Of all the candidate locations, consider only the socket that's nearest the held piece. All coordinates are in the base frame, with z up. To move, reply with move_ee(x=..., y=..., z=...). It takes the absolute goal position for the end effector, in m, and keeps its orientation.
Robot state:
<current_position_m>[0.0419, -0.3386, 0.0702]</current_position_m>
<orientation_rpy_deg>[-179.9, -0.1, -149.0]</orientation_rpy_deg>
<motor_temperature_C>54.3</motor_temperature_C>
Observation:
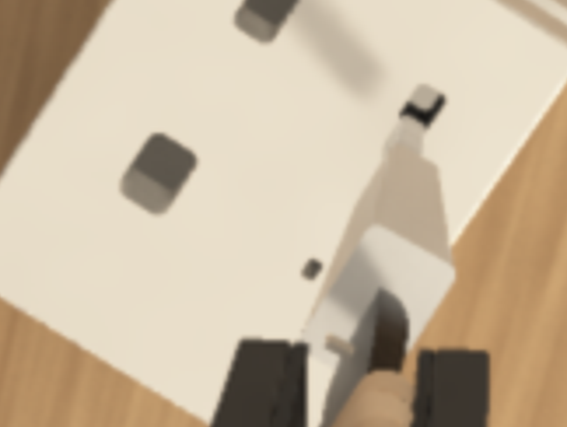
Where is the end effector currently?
[0.0419, -0.3386, 0.0702]
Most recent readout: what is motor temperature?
54.3 C
